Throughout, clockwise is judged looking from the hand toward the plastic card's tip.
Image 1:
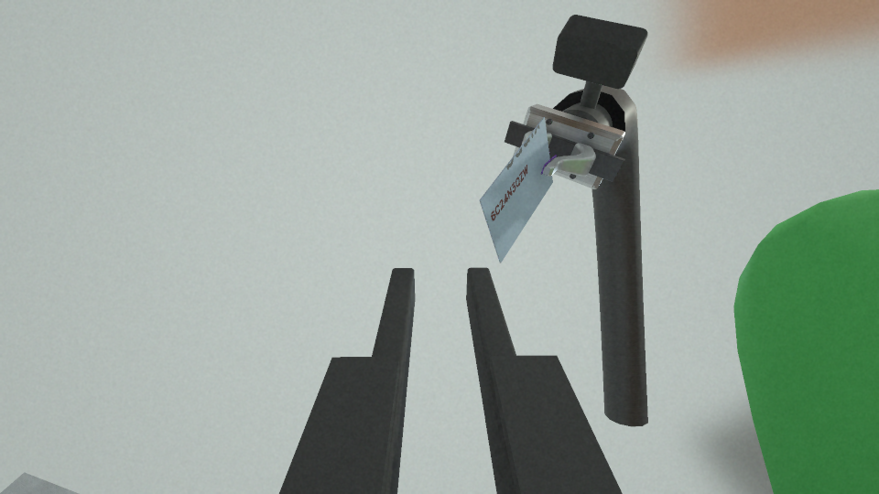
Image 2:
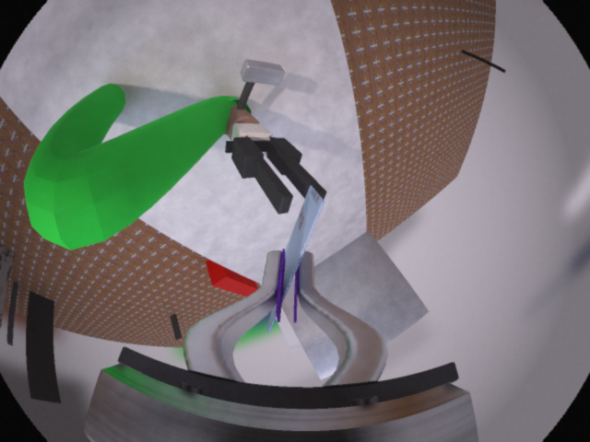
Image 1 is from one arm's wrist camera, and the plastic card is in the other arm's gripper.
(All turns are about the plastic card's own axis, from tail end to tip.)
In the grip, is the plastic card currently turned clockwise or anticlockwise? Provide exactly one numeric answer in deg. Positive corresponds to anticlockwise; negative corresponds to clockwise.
-20

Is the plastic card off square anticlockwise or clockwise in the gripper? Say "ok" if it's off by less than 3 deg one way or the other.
Clockwise
